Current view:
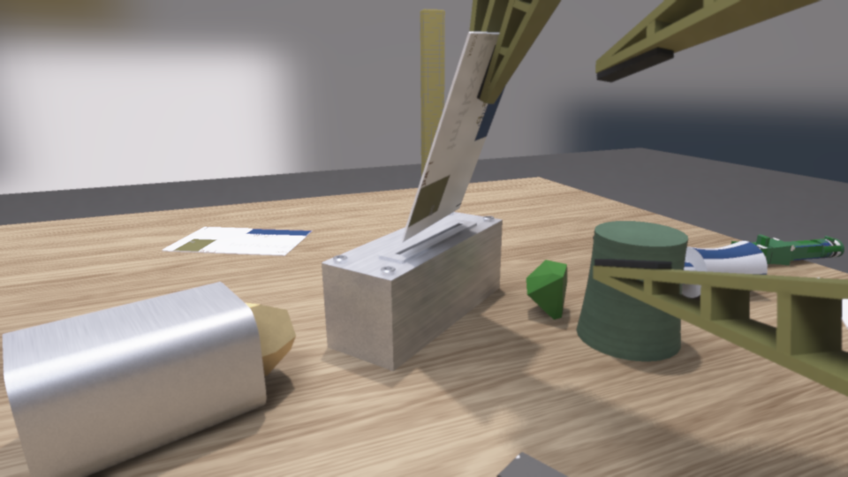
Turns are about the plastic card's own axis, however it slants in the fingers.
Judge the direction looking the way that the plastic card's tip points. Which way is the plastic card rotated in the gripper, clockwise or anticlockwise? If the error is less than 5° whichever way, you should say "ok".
Anticlockwise
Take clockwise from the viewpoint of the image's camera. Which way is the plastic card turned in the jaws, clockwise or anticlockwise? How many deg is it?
16° anticlockwise
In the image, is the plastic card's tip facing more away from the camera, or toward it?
Away
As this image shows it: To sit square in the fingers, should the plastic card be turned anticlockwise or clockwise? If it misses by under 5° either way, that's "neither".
Clockwise
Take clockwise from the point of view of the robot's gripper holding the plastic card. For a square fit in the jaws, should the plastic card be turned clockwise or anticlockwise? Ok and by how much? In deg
16° clockwise
